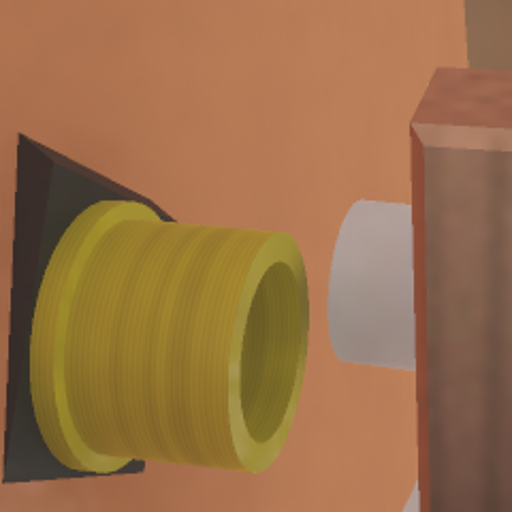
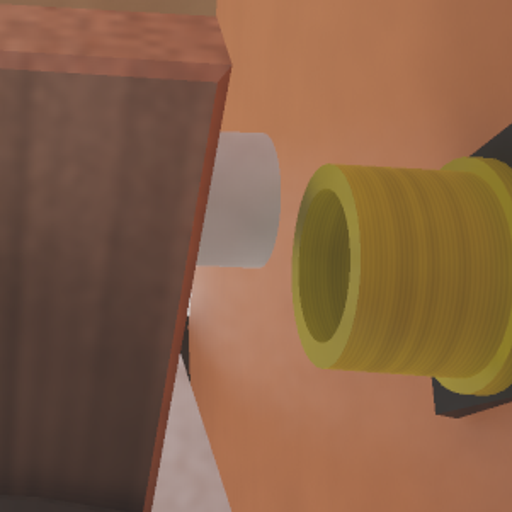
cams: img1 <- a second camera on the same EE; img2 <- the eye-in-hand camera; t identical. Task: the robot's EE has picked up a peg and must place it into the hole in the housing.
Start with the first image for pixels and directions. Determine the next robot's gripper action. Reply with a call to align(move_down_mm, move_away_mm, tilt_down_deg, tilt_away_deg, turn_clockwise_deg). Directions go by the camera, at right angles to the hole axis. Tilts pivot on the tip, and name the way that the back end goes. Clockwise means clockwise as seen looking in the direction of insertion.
align(9.7, -14.0, -1, 2, 0)
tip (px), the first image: (354, 280)
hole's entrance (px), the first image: (272, 351)
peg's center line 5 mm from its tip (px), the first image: (391, 285)
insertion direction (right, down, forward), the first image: [-0.99, -0.09, 0.12]
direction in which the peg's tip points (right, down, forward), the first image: [-0.98, -0.11, 0.16]
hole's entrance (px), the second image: (322, 265)
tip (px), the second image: (259, 200)
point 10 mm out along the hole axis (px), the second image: (249, 260)
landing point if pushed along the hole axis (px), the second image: (294, 202)
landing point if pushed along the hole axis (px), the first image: (314, 277)
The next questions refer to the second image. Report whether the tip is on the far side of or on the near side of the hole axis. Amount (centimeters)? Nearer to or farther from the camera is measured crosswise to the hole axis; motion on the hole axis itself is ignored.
1.45 cm to the far side
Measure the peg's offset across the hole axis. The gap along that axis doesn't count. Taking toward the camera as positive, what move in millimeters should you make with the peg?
14.5 mm
